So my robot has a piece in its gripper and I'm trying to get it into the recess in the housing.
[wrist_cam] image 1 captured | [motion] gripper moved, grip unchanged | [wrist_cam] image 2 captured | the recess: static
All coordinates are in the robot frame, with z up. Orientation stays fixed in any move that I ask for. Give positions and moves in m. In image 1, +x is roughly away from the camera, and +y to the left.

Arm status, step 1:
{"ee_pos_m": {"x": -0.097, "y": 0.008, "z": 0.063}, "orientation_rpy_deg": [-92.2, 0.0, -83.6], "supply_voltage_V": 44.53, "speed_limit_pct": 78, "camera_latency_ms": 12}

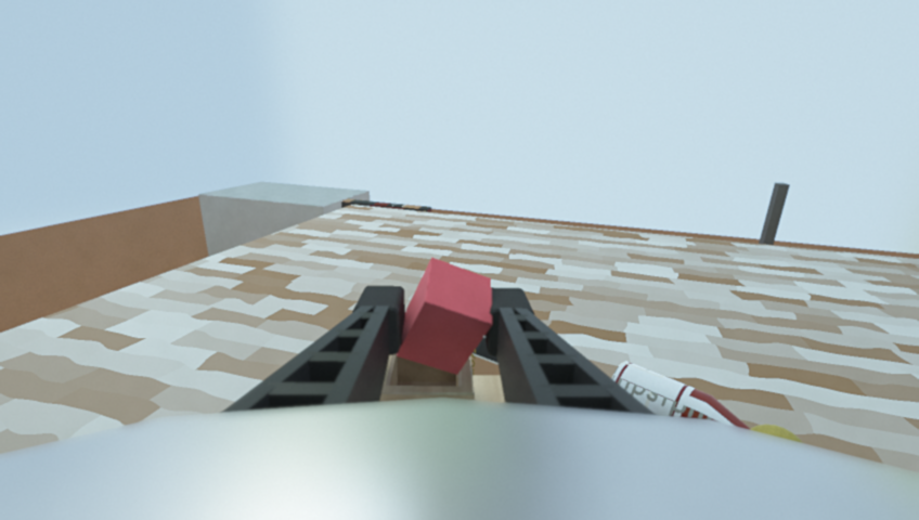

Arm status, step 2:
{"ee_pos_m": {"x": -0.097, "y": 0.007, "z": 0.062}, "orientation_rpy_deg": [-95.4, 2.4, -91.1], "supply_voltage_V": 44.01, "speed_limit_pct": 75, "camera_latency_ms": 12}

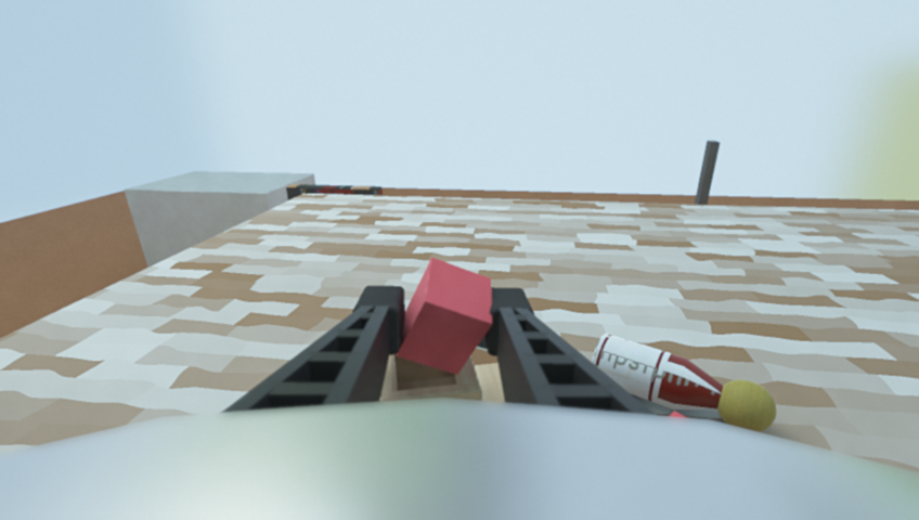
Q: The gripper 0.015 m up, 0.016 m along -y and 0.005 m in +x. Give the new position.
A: {"x": -0.092, "y": -0.009, "z": 0.077}
